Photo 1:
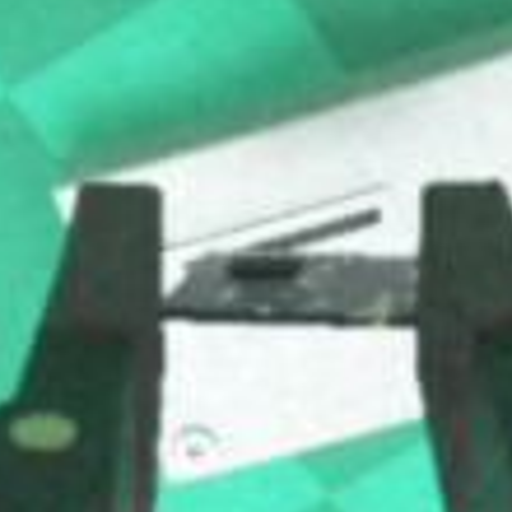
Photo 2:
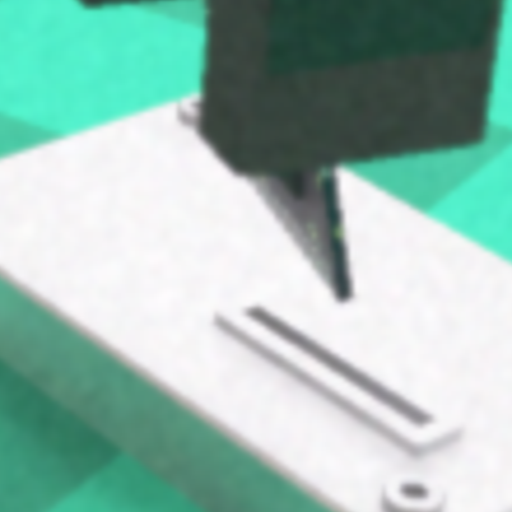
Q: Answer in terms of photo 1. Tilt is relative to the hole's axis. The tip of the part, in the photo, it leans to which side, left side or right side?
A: right
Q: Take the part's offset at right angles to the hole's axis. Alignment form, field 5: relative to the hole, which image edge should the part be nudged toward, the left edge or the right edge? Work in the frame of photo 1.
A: Left edge
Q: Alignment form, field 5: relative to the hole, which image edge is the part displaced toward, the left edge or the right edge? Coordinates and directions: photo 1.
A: Right edge
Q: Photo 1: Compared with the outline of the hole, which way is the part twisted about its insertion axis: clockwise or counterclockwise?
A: It's twisted clockwise.
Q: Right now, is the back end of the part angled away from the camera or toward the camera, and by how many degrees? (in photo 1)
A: Toward the camera, 17 degrees
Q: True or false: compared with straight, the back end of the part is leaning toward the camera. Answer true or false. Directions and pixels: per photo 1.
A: true
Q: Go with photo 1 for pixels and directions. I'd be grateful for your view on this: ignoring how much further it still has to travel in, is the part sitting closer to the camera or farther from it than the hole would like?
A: closer
